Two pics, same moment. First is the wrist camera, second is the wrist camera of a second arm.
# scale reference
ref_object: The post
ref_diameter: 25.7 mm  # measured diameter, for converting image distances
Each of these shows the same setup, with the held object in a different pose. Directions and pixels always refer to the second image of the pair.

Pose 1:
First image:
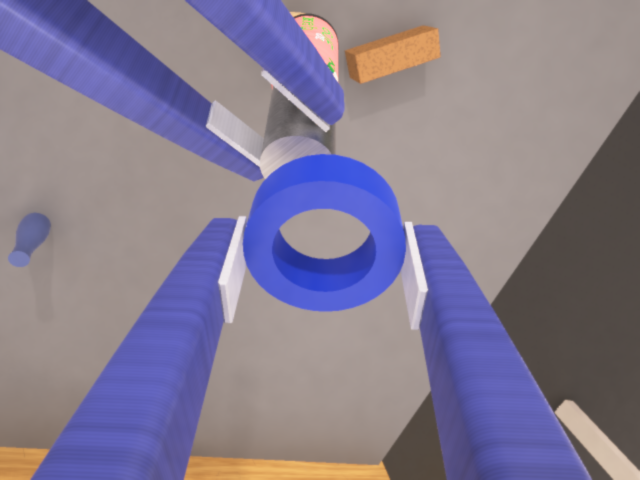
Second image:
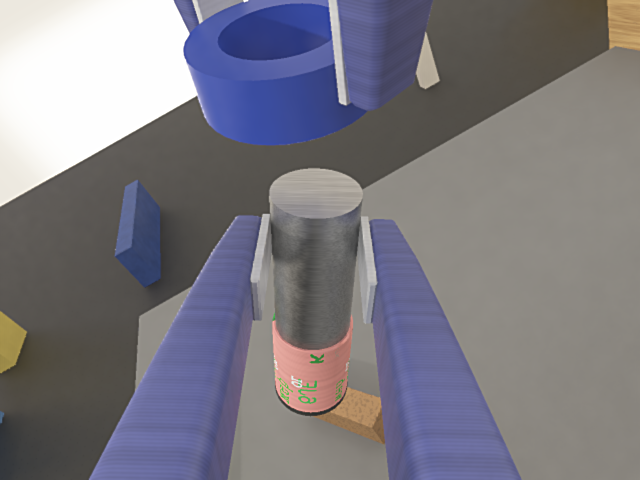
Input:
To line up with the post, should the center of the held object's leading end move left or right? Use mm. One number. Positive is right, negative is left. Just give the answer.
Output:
6.7
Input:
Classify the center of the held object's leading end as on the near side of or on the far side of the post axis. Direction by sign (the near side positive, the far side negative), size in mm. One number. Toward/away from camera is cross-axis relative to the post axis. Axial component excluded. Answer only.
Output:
-7.2
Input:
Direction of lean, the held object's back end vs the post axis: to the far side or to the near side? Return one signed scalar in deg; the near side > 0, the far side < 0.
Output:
9
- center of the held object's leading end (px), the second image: (291, 91)

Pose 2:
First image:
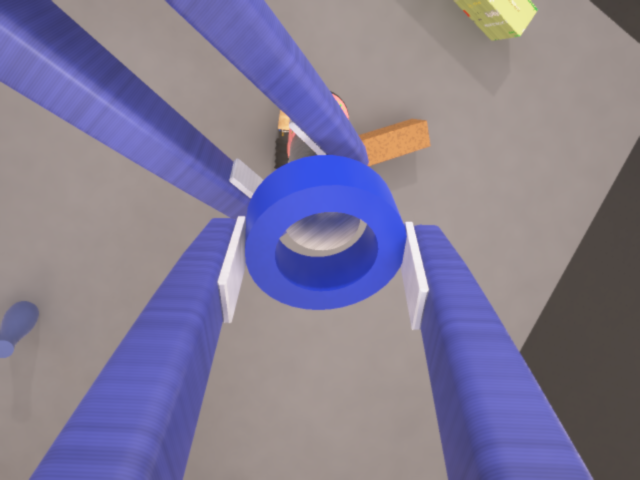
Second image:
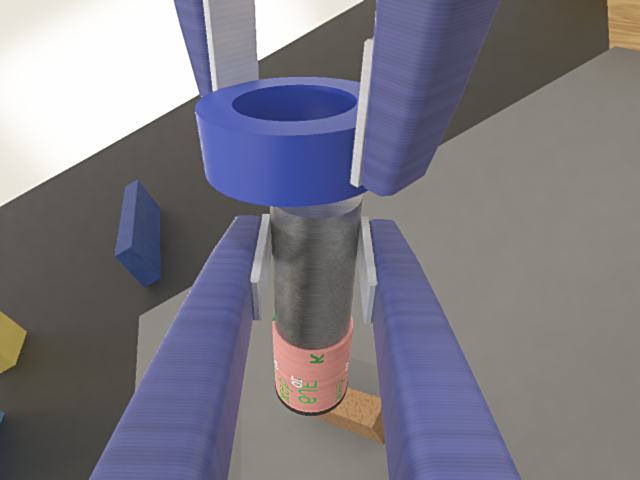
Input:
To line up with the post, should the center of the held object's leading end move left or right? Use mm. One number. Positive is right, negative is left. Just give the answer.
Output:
5.0
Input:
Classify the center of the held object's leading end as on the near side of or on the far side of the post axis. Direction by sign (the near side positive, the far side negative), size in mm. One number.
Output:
5.6
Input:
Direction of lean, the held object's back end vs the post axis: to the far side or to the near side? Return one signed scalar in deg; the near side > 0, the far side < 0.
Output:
-5
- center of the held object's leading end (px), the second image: (297, 164)

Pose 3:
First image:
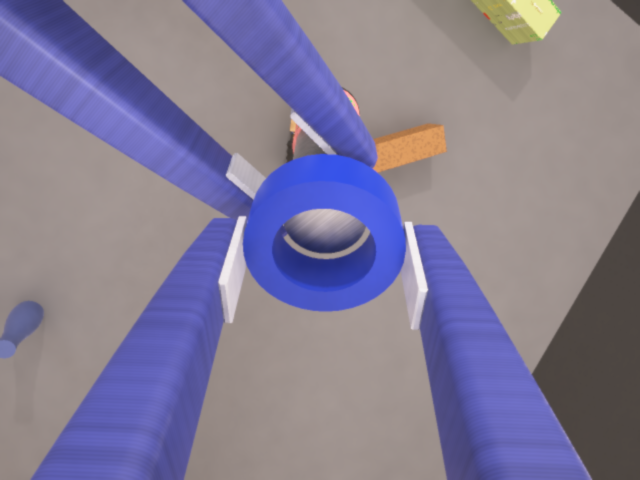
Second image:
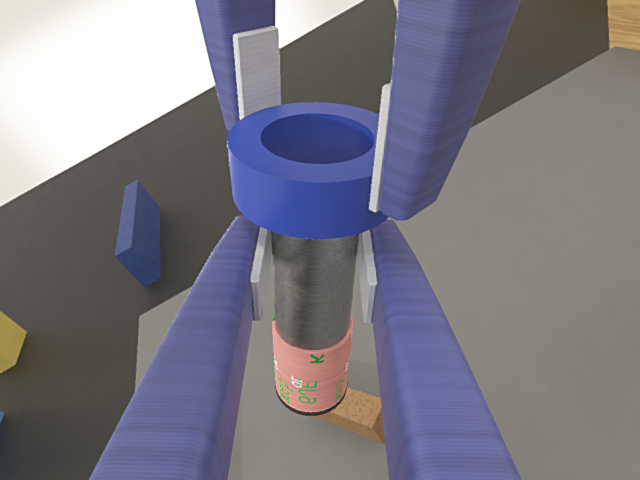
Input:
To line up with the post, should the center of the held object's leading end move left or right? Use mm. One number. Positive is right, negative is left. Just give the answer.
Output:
0.0
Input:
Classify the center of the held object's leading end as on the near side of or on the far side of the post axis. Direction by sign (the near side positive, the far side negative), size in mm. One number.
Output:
0.0
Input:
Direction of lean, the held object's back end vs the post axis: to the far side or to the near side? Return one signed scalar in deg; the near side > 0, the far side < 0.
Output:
0
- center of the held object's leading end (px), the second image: (316, 189)

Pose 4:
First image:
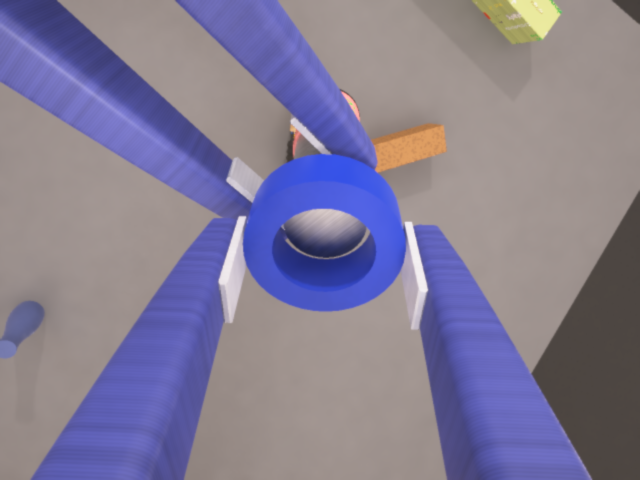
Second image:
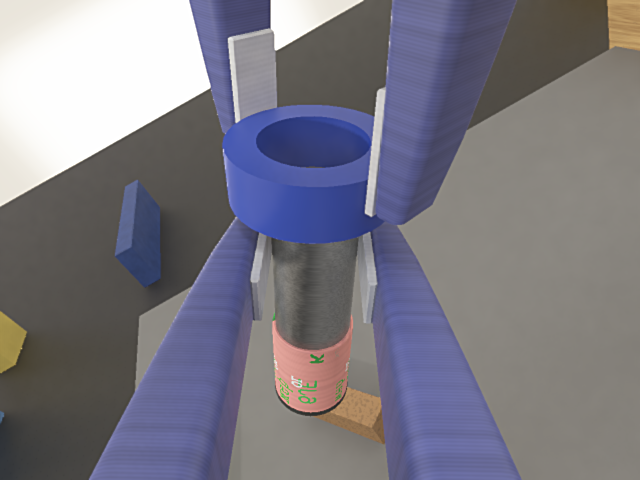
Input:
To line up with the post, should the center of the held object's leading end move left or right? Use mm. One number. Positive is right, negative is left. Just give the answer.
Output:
1.0
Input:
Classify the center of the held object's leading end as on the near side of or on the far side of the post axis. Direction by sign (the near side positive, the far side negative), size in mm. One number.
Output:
1.1
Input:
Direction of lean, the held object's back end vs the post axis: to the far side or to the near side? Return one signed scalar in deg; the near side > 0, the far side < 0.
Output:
0
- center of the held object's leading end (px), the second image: (312, 192)

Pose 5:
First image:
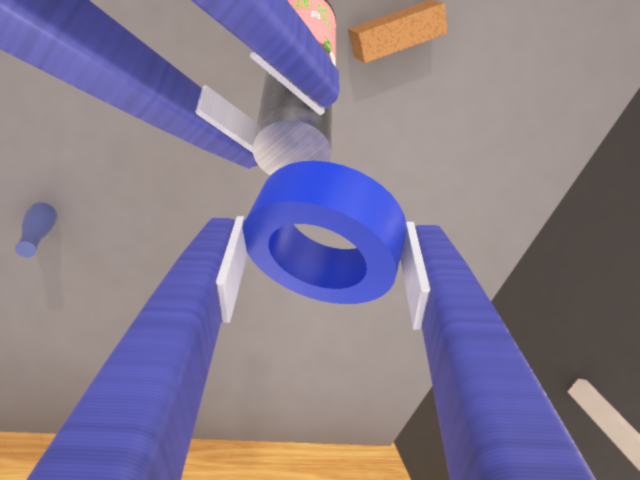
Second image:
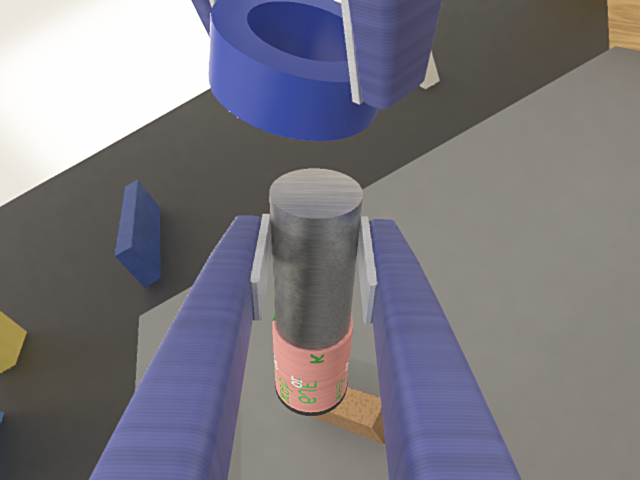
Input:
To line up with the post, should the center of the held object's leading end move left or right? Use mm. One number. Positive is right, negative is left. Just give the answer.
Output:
5.9
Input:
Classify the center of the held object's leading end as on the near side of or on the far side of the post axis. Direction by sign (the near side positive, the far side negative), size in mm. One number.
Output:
-12.8
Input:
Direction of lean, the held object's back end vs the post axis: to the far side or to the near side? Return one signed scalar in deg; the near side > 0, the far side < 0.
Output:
11
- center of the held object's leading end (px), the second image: (295, 87)

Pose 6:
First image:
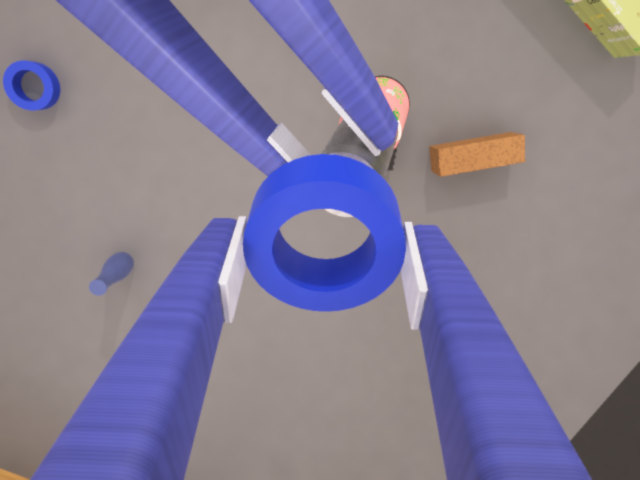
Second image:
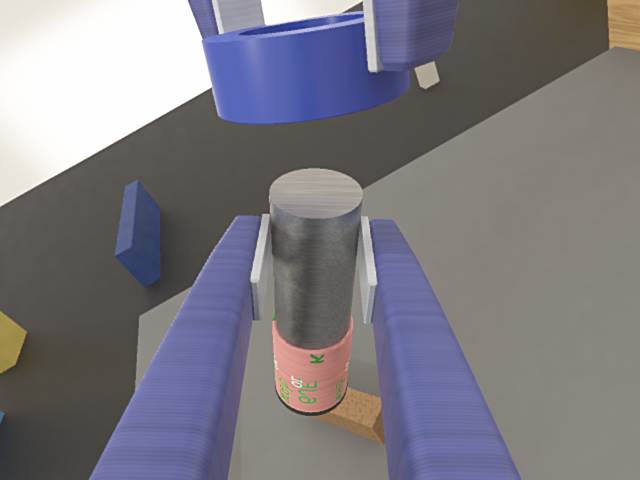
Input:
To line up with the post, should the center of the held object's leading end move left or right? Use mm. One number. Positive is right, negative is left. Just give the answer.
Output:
1.4
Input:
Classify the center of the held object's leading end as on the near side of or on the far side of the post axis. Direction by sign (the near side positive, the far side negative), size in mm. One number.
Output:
1.5
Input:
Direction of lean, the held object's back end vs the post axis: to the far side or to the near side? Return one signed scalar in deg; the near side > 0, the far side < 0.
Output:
-9
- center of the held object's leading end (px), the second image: (312, 97)
